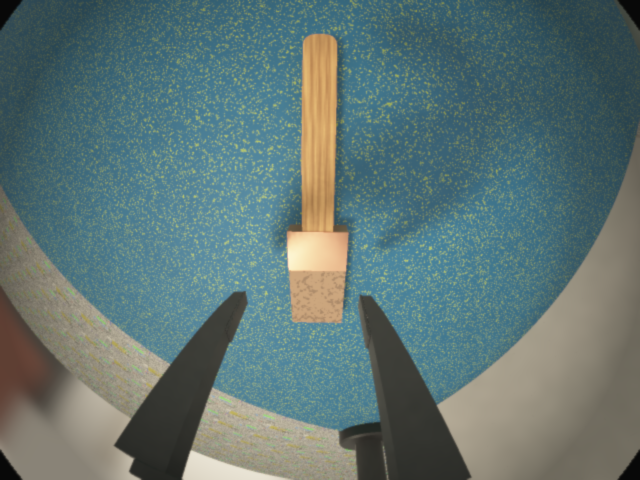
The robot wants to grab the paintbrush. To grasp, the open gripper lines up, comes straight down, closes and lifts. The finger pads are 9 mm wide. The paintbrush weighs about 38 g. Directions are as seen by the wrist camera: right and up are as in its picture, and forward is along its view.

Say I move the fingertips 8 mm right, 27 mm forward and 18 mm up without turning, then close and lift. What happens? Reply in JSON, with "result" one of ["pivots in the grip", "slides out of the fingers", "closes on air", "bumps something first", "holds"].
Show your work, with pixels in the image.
Open fingertips: (270, 260) and (365, 262)
Their height above the table: 8 mm
Way in: clear.
The fingers overlap it by 5 mm from their tips.
Width at the pads: 35 mm
Once gripped, the pads press on it head-on.
Weight: about 38 g
Center of mass: (318, 216), 31 mm horizontally from the middle of where it's gripped
The pads can hold that.
Answer: {"result": "holds"}

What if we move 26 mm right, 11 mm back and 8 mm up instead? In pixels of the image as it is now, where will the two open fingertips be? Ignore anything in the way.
(291, 287) and (412, 287)
